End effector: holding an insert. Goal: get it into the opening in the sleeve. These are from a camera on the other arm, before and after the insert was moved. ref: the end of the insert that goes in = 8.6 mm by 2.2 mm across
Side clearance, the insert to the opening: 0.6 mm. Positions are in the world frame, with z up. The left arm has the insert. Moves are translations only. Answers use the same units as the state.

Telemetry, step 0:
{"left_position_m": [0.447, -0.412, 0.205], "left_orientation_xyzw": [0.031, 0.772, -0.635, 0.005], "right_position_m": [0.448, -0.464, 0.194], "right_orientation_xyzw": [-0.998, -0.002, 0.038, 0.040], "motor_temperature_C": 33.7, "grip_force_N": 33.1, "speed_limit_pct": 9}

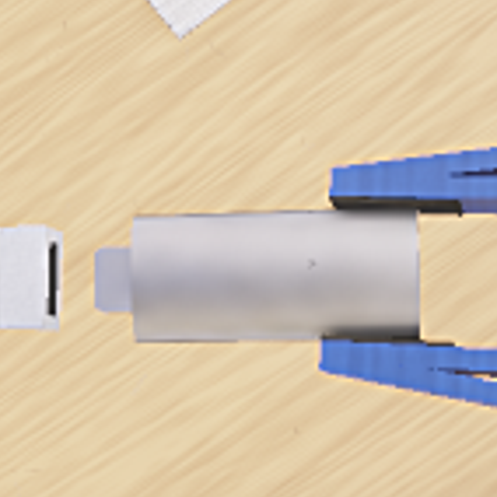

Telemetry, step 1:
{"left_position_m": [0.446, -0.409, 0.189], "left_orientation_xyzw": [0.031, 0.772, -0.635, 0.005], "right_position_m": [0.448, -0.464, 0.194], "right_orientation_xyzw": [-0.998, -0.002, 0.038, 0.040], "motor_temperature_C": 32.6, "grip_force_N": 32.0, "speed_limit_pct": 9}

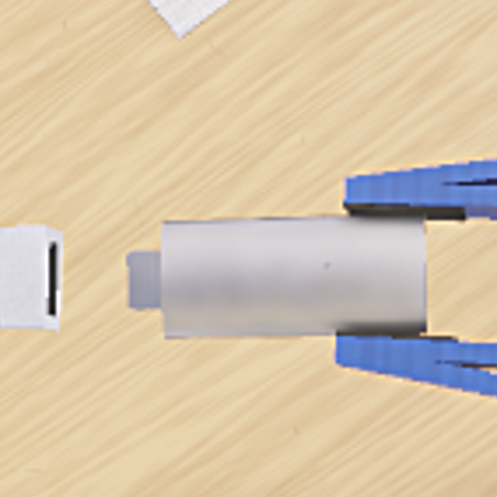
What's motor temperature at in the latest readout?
32.6 C

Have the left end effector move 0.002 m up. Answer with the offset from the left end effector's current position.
[0.000, 0.000, 0.002]

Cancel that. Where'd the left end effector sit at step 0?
[0.447, -0.412, 0.205]

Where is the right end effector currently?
[0.448, -0.464, 0.194]
